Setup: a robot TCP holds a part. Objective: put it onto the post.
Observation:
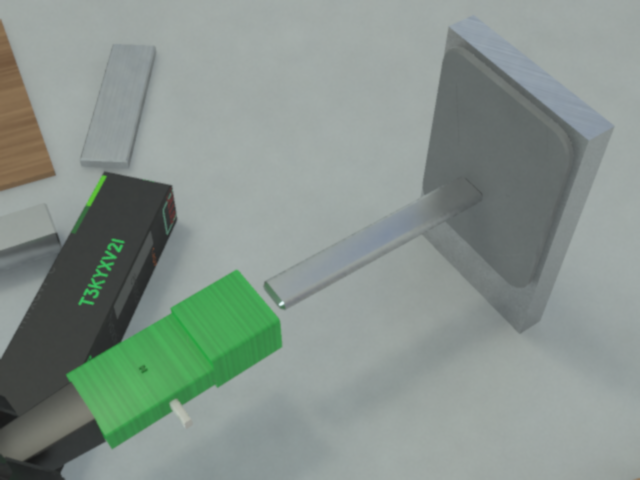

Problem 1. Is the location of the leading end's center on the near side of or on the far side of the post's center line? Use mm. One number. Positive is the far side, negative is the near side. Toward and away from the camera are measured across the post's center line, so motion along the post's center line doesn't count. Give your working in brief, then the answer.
Leading end at (260, 307), post at (271, 297)
Gap along the axis ≈ 3.5 mm
Pushed straight on, it lands at (271, 301)
Its miss has a component of 2.6 px to the far side
Scale that way ≈ 1.15 px/mm
Offset = 2.6 / 1.15 = 2.3 mm
Answer: 2.3

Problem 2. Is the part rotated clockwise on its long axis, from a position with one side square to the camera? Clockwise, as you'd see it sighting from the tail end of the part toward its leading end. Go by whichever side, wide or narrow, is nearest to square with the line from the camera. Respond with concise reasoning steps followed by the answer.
Across its leading end, its midline runs from (238, 282) to (282, 334)
Square to the camera, that would run from (240, 274) to (280, 341)
So it's rolled about 30° counterclockwise
Answer: no

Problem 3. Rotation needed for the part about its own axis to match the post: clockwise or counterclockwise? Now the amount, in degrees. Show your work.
Across its leading end, its midline runs from (238, 282) to (282, 334)
Matched to the post, that would run from (238, 282) to (282, 334)
So it's rolled about 0°
Answer: 0°

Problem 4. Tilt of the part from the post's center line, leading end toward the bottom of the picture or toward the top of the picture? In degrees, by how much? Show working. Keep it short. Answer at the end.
Leading end at (260, 307)
50 mm back along its center line: (89, 411)
If it were straight, that would be at (85, 403)
The difference has a component of 8.8 px toward the bottom of the picture
At about 4.12 px/mm, that's 8.8 / 4.12 = 2.1 mm
Its tail end leans asin(2.1 / 50) = 2° that way, so its leading end points toward the top of the picture
Answer: 2° up

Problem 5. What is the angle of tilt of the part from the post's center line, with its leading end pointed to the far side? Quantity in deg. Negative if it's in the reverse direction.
-1
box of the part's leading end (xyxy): [236, 267, 283, 348]
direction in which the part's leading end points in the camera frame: [0.81, -0.48, 0.34]
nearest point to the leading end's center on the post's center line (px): (260, 303)
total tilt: 3°
